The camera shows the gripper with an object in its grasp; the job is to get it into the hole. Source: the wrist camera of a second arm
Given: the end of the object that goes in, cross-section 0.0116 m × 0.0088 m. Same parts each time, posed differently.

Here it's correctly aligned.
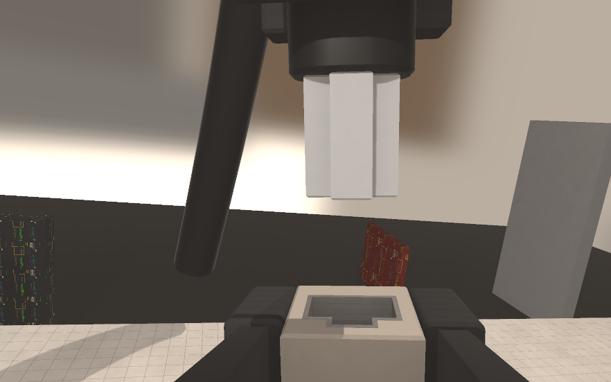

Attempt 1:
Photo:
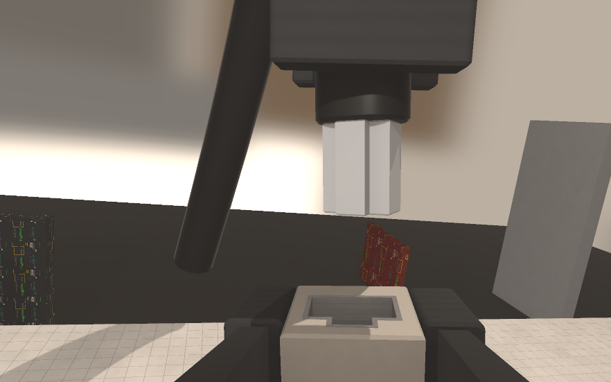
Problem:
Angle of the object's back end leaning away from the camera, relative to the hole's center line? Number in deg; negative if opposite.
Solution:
4
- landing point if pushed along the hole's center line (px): (361, 272)

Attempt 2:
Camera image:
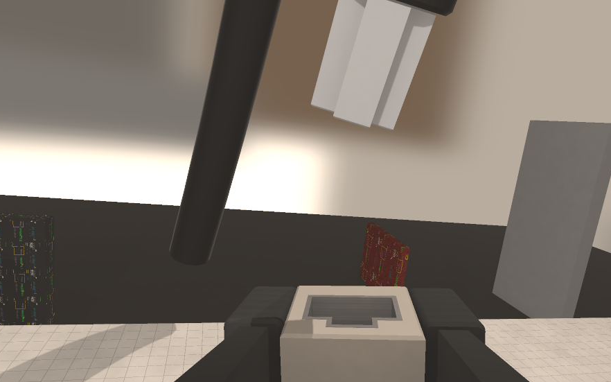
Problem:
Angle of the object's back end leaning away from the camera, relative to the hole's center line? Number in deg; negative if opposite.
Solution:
-18
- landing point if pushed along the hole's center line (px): (352, 293)

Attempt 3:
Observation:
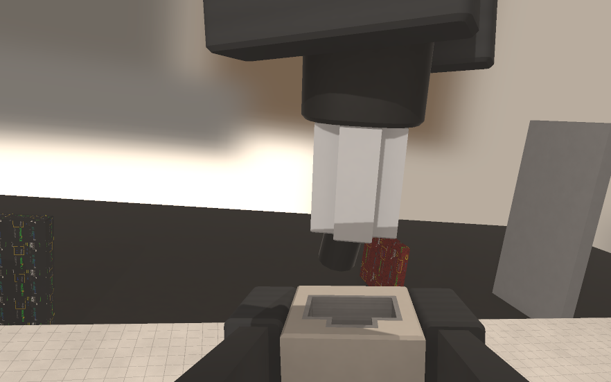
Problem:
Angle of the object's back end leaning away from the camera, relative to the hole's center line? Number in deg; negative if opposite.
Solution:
-9
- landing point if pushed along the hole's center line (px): (353, 299)

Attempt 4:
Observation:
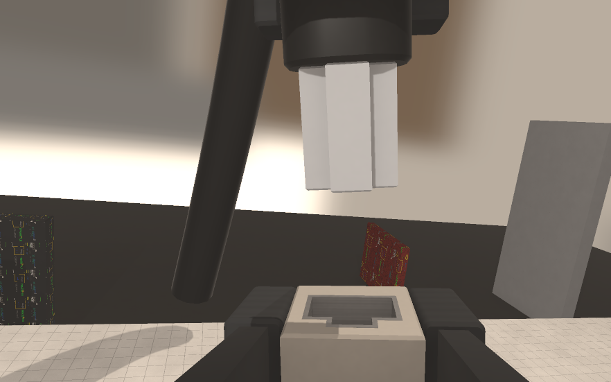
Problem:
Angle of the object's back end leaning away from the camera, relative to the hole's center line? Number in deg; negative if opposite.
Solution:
-3
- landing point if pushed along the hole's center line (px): (351, 306)

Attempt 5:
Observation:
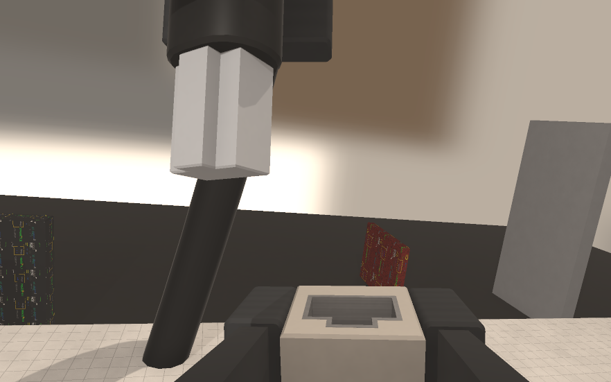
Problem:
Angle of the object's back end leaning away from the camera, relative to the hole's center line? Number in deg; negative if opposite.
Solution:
15
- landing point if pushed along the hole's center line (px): (227, 308)
